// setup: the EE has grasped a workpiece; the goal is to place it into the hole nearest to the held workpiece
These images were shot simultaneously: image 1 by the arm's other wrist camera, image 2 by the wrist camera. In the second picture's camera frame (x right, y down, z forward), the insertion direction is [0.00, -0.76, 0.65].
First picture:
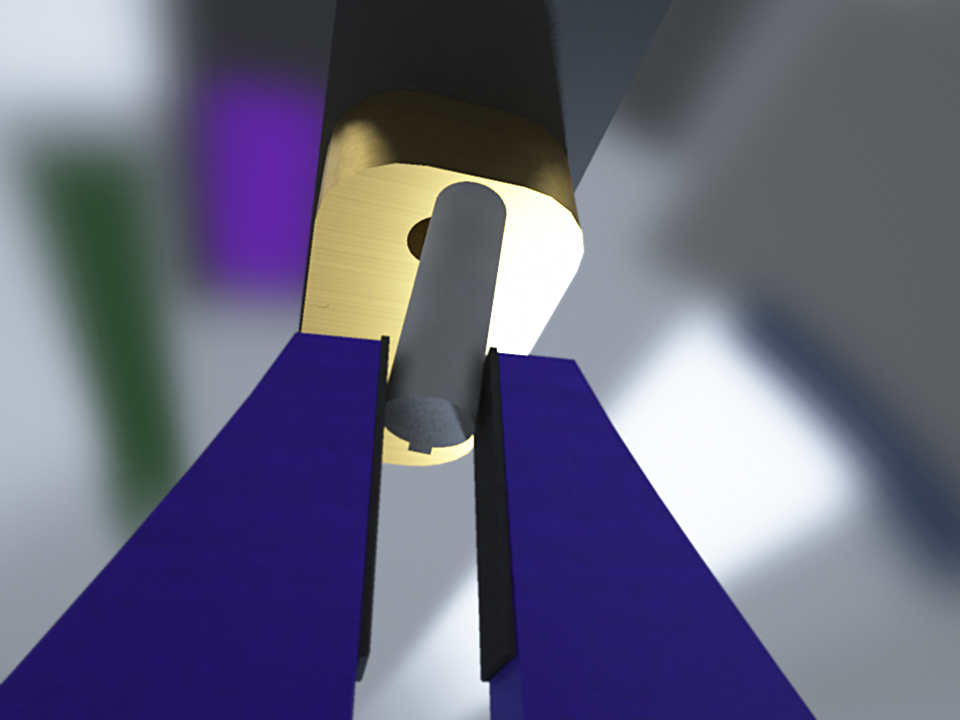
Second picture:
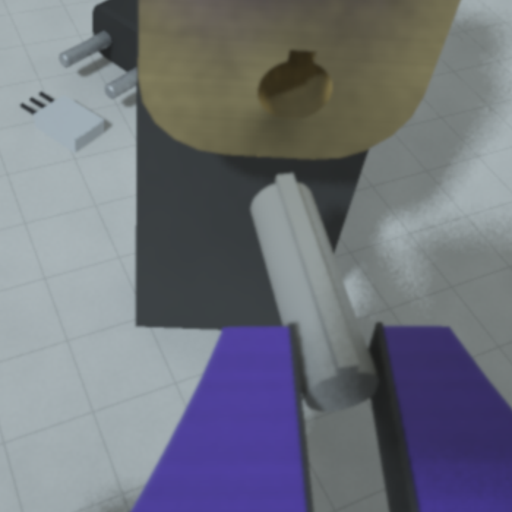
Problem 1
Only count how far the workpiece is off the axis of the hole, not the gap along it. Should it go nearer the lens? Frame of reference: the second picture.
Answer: Yes

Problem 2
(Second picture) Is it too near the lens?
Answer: No

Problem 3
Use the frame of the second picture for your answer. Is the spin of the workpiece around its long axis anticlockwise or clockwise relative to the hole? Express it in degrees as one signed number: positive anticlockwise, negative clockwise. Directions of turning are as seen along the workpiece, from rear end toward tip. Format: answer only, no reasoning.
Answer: 5

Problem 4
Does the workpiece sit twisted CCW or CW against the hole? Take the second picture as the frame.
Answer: It sits twisted 5° CCW.

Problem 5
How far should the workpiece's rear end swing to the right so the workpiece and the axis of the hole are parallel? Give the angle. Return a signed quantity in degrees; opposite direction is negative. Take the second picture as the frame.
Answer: -9

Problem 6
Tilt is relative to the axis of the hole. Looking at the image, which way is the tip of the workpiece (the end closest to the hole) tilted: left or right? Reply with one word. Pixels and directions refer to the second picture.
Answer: left
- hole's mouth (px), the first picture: (441, 242)
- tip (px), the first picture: (470, 211)
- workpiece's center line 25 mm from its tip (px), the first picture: (433, 393)
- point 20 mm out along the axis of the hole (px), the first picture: (441, 363)
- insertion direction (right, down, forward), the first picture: [-0.03, -0.80, 0.60]
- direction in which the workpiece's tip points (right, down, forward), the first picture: [0.12, -0.78, 0.62]
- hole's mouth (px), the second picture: (294, 90)
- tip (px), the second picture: (281, 203)
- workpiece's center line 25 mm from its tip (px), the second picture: (334, 367)
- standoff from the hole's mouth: 8 mm
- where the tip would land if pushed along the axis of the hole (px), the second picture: (277, 162)
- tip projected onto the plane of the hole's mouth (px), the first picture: (469, 167)
